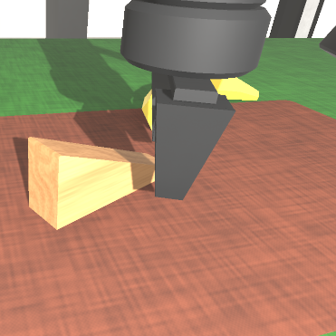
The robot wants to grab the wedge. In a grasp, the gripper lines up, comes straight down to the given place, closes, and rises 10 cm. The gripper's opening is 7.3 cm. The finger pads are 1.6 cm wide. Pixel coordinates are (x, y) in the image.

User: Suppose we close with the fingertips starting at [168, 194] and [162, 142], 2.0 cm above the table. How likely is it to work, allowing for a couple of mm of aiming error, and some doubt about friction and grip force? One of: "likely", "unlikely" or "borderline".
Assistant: unlikely
